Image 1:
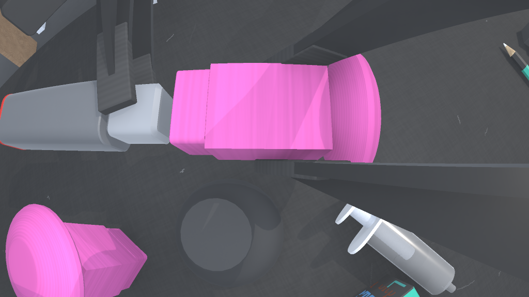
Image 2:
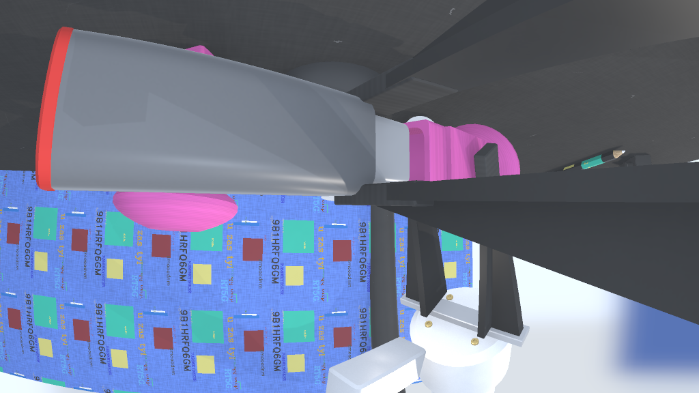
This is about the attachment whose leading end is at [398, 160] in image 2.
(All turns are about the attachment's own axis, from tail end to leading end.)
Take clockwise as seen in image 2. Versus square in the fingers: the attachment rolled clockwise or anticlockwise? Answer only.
anticlockwise
